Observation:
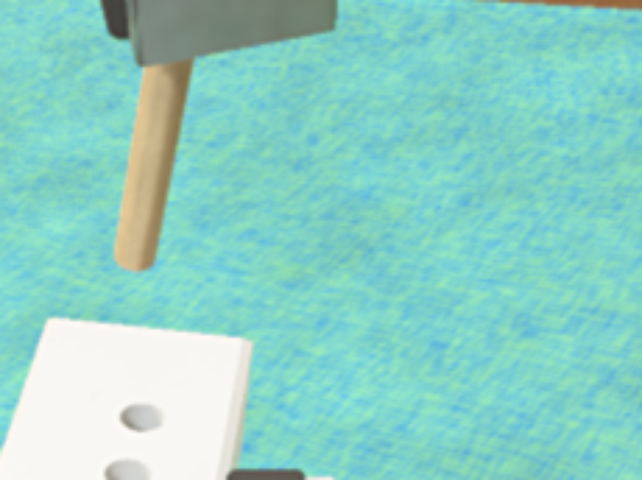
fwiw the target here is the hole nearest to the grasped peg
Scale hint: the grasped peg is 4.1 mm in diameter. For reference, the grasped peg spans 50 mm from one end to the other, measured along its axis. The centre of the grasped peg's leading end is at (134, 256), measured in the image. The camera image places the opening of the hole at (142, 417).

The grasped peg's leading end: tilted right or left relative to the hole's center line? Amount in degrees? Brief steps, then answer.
Leading end at (134, 256)
20 mm back along its center line: (166, 81)
If it were straight, that would be at (141, 58)
The difference has a component of 25.8 px right
At about 11.61 px/mm, that's 25.8 / 11.61 = 2.2 mm
Its rear end leans asin(2.2 / 20) = 6° that way, so its leading end points left
Final answer: 6 deg left
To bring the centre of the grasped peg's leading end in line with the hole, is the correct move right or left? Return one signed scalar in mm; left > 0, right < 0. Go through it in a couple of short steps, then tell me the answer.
Leading end at (134, 256), hole at (142, 417)
Gap along the axis ≈ 20.6 mm
Pushed straight in, it lands at (129, 422)
Its miss has a component of 12.2 px left
Scale that way ≈ 9.35 px/mm
Offset = 12.2 / 9.35 = 1.3 mm
Final answer: -1.3
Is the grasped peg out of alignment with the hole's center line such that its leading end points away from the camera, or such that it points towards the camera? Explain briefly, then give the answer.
If it were straight, the grasped peg would be seen about 57° from end-on
It's seen about 48° from end-on
Its rear end leans 57 - 48 = 9° towards the camera, so its leading end points away from the camera
Final answer: Away
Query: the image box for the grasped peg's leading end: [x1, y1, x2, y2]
[113, 241, 155, 271]
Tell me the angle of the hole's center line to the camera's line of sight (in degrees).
51
